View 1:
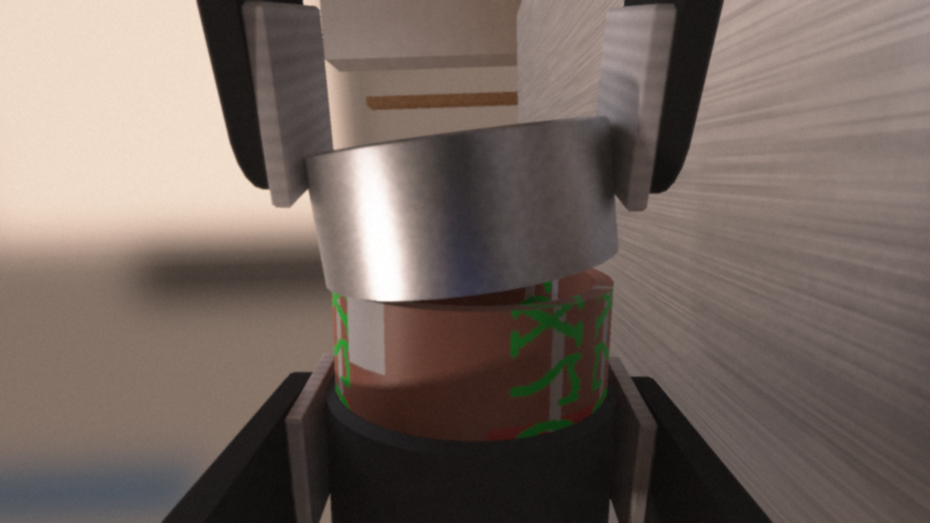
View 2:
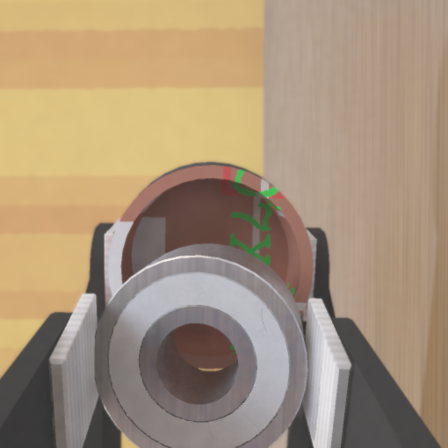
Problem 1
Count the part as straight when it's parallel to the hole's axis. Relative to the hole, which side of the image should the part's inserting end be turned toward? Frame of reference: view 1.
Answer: Left

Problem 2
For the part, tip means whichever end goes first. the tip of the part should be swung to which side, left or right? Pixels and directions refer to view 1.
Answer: left

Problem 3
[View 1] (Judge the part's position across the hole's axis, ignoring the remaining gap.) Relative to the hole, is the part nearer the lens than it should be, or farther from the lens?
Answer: Nearer

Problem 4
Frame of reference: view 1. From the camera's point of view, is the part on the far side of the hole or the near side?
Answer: The near side
